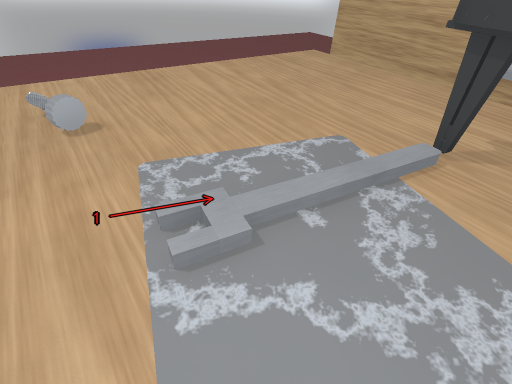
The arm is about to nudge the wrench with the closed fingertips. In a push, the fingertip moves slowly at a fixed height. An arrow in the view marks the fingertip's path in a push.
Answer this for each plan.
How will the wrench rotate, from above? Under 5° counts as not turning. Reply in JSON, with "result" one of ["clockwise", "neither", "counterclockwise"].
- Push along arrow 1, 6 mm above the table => {"result": "neither"}
